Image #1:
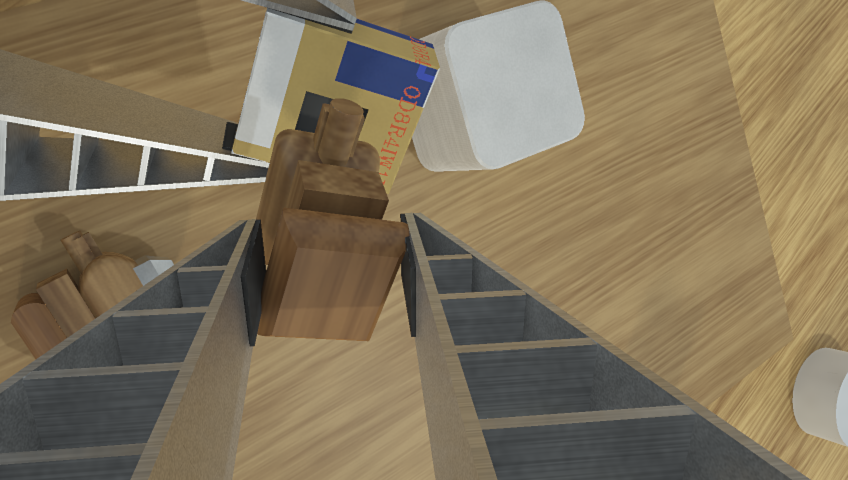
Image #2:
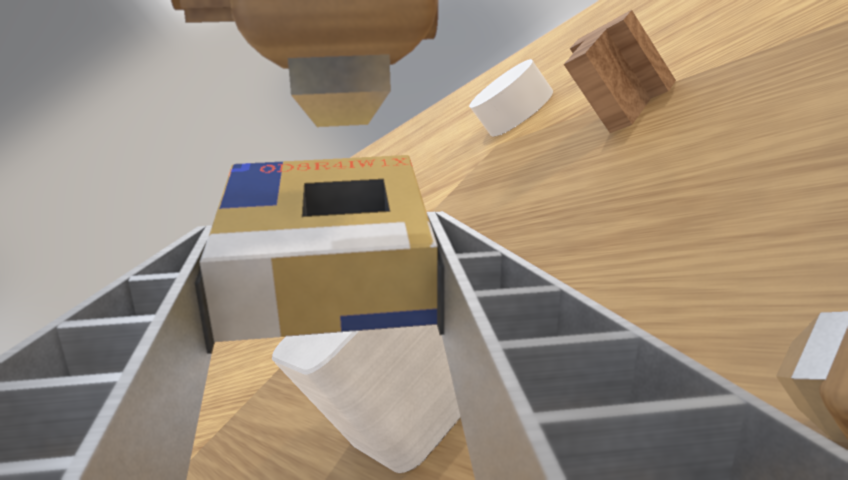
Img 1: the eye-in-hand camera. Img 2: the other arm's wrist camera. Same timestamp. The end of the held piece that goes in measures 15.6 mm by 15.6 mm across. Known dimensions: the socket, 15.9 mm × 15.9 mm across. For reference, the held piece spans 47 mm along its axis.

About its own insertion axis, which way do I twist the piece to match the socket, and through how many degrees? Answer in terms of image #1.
Clockwise, through 2 degrees.
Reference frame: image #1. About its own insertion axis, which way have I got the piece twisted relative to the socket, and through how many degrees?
Counterclockwise, through 2 degrees.
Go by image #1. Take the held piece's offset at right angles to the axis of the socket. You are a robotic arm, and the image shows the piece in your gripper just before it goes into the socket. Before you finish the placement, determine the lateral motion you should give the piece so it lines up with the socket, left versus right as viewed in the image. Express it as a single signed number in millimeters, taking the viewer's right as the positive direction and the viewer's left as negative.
+5.9 mm
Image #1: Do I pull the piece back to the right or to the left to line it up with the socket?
right
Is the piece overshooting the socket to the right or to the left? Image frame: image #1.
left
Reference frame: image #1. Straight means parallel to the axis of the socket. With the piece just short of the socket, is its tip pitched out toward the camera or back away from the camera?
Out toward the camera
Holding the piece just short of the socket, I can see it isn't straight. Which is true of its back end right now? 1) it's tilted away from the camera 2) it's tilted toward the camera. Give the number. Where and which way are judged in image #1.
1
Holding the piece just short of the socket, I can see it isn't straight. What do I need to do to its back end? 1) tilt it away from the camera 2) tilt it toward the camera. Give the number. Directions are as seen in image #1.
2
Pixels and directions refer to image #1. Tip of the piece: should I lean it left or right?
Right.
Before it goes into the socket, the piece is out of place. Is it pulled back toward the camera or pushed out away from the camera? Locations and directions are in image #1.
Pulled back
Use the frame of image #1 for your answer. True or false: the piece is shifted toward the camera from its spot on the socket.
True
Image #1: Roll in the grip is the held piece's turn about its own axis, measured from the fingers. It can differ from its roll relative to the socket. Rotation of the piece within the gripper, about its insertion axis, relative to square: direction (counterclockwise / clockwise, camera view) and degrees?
clockwise, 18°
